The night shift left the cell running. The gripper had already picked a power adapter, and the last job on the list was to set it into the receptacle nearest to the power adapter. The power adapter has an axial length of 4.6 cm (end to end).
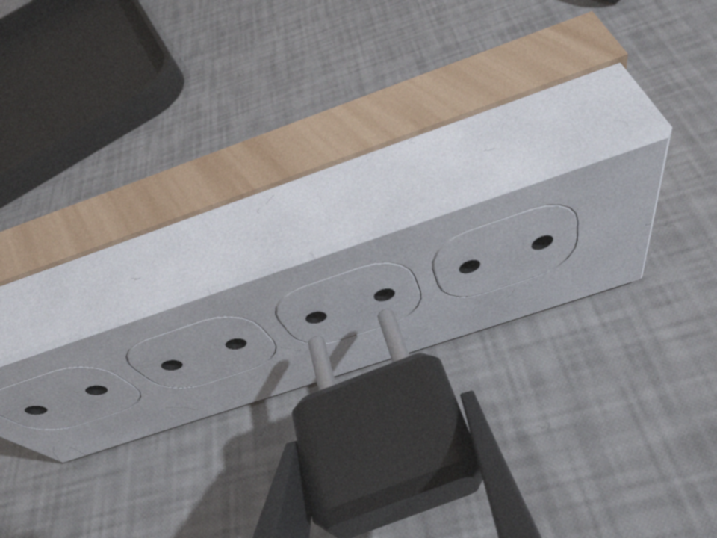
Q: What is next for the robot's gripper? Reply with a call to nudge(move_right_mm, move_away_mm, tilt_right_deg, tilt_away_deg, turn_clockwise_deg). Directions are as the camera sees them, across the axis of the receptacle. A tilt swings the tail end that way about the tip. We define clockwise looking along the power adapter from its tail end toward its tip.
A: nudge(1.1, 0.6, -4, 2, 0)
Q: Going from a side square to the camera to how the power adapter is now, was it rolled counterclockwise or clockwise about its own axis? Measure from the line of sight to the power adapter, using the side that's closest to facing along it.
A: counterclockwise
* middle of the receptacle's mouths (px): (350, 306)
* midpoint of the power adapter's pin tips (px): (350, 326)
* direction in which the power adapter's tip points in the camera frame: [-0.25, -0.75, 0.62]
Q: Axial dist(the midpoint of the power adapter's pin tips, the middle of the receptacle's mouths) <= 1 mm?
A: no
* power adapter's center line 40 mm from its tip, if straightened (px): (384, 483)
